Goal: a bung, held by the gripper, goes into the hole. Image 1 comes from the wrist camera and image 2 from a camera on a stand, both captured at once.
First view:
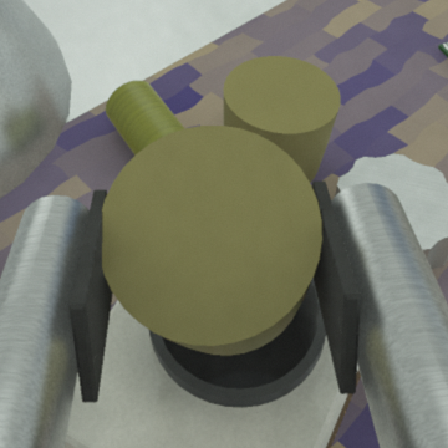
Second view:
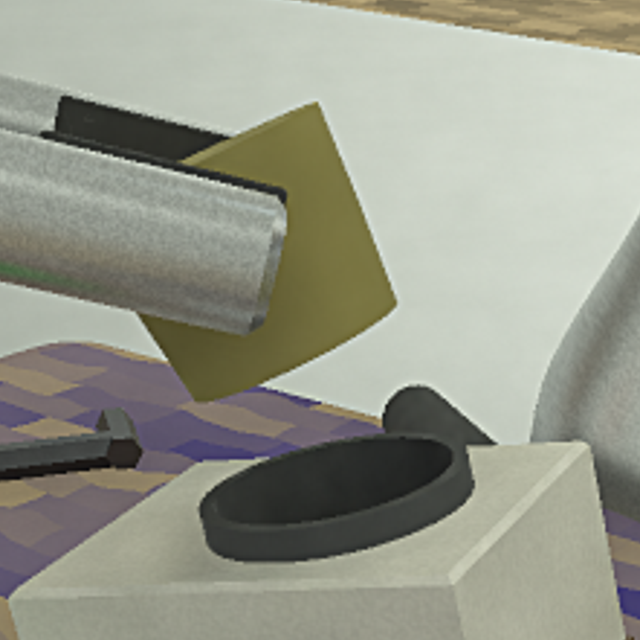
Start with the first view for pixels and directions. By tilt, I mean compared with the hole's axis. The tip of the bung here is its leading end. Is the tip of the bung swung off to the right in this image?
Yes.
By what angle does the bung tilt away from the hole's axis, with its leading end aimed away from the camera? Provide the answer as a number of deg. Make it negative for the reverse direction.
14
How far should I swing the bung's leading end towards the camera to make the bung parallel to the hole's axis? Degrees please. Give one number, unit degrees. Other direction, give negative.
14
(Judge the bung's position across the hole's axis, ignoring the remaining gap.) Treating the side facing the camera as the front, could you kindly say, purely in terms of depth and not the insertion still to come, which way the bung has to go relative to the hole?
Toward the back
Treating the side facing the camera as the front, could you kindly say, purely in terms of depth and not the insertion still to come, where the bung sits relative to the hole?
In front of it
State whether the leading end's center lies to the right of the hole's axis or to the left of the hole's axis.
left
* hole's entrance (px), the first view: [237, 307]
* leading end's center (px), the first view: [224, 271]
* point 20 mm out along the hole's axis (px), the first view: [237, 260]
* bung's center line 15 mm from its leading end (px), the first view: [216, 250]
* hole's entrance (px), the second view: [334, 478]
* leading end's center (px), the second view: [296, 350]
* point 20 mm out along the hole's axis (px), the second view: [302, 339]
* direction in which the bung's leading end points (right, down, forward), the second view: [0.40, 0.87, 0.27]
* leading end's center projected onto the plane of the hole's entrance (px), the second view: [325, 475]
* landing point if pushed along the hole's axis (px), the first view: [225, 312]
